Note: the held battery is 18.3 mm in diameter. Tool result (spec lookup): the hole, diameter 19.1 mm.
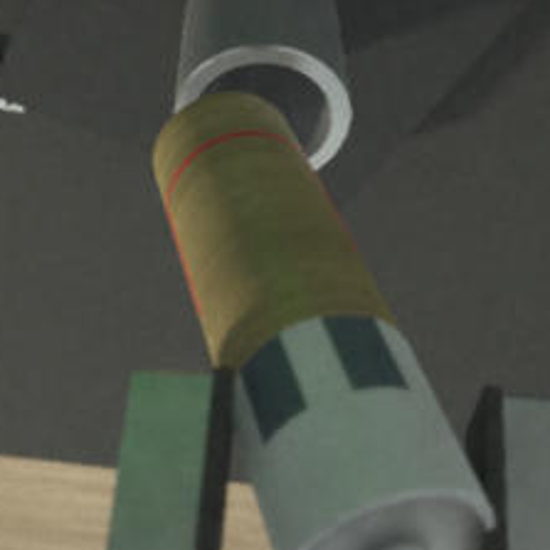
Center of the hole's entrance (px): (262, 120)
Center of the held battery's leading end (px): (222, 152)
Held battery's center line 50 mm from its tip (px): (339, 431)
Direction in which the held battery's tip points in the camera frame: [-0.24, -0.76, 0.61]
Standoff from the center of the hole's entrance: 9 mm
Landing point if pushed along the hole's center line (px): (224, 112)
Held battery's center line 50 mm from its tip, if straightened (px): (212, 482)
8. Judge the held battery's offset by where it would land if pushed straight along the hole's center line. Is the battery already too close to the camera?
Yes
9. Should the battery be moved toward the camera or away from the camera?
away from the camera
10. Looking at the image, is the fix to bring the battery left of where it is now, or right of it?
The fix is to bring it right.
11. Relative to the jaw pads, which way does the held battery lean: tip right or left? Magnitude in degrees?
Left, 18°
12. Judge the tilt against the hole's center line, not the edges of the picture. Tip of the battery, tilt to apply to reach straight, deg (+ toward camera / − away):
7°
